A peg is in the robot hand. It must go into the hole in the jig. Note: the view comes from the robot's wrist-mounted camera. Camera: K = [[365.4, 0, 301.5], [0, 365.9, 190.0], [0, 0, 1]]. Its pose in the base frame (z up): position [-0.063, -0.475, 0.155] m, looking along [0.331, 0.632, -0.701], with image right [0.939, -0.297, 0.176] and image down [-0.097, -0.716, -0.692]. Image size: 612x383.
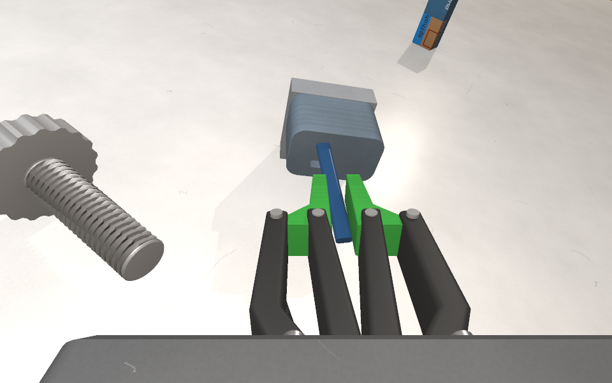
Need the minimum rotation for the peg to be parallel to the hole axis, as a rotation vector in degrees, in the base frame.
[-3, 1, -6]
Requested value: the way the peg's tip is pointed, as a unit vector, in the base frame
[0.17, 0.98, 0.06]
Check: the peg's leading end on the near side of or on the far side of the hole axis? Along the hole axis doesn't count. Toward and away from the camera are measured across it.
Near side
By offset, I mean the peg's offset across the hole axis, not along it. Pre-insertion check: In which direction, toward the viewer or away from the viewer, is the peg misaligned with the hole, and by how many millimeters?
Toward the viewer, 13.7 mm
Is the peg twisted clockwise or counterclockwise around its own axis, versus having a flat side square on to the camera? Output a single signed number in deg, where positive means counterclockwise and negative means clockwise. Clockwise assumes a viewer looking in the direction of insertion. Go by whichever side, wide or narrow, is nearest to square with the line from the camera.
-12
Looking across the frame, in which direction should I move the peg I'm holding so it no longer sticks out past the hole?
To the left.
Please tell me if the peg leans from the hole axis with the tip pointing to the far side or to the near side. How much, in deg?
5 deg to the near side
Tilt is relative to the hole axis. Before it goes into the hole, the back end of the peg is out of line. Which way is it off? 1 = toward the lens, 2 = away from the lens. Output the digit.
2
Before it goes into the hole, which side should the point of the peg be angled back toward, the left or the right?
It should be angled back toward the right.
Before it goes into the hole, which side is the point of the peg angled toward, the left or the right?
It's angled toward the left.
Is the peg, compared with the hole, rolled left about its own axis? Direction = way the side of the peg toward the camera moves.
Yes
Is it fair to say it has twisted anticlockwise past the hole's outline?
Yes
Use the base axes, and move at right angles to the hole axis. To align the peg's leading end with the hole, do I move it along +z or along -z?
-z
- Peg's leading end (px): [322, 145]
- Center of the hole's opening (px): [316, 164]
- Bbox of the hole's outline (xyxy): [308, 160, 324, 167]
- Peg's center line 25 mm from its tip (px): [331, 182]
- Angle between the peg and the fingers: 21 deg
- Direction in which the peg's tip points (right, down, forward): [-0.12, -0.76, 0.64]
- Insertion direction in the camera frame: [-0.03, -0.72, 0.70]
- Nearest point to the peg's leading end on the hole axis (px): [316, 166]
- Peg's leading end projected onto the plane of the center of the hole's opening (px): [322, 143]
